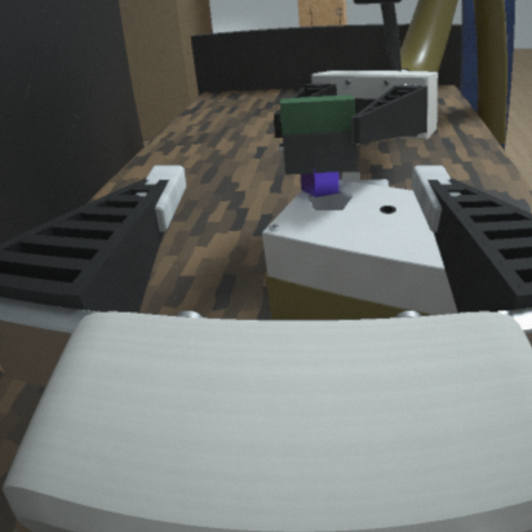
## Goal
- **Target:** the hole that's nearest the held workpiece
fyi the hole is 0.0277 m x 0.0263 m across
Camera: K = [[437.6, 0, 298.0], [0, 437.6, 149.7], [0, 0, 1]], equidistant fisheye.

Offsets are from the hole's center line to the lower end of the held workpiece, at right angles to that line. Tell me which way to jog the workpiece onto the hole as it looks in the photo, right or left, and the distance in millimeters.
Right, 5.0 millimeters
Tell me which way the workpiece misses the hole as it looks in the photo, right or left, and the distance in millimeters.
Left, 5.0 millimeters
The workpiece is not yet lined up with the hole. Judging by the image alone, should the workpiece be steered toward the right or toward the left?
Toward the right
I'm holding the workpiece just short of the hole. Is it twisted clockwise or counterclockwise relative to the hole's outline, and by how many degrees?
Counterclockwise, 25.5 degrees.
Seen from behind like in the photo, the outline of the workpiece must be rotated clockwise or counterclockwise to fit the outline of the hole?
clockwise
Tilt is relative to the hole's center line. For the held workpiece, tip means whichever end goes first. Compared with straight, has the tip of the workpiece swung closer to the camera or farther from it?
closer
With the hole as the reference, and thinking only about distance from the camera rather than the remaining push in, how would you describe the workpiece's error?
Further from the camera than the target
